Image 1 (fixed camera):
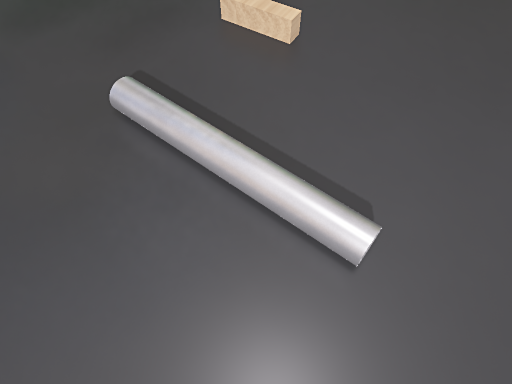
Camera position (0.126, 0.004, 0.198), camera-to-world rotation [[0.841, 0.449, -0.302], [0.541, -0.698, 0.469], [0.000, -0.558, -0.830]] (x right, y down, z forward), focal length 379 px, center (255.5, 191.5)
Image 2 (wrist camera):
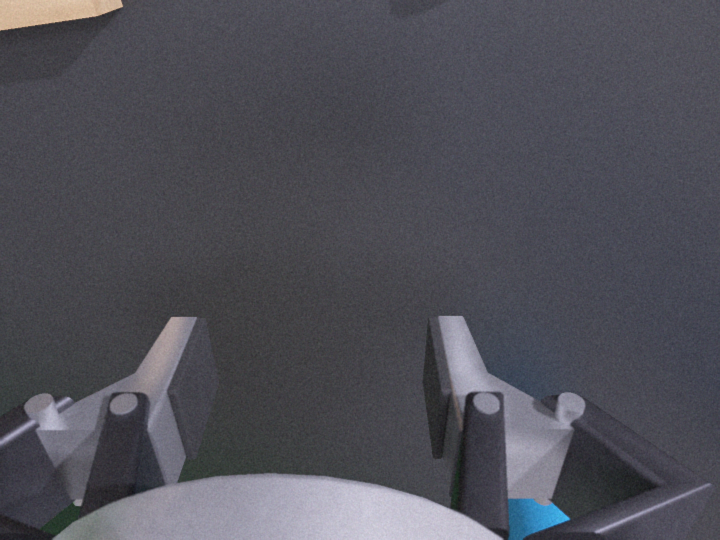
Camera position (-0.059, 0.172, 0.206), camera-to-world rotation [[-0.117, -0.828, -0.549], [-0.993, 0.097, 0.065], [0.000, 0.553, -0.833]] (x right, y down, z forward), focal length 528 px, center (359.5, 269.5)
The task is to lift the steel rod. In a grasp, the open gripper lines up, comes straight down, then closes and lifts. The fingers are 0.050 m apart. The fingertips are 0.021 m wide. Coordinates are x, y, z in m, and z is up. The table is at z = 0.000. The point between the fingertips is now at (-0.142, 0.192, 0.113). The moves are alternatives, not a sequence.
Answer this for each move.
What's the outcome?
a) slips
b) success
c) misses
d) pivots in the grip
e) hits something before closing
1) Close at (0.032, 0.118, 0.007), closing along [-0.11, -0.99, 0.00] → b
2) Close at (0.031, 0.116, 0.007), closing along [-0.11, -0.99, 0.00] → b
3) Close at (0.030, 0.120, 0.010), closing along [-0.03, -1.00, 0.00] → b
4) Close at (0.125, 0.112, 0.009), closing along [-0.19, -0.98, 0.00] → d
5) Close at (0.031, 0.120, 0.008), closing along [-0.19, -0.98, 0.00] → b
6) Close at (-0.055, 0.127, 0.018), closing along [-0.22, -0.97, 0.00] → a
